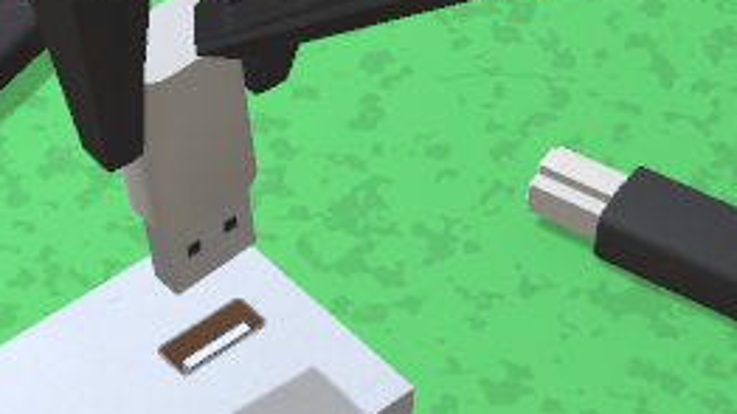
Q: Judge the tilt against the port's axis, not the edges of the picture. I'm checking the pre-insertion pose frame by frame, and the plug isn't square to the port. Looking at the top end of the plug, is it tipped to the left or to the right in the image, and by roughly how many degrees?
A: To the left, about 5°
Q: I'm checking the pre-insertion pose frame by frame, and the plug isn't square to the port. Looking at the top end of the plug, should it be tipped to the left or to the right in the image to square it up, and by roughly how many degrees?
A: To the right, about 5°
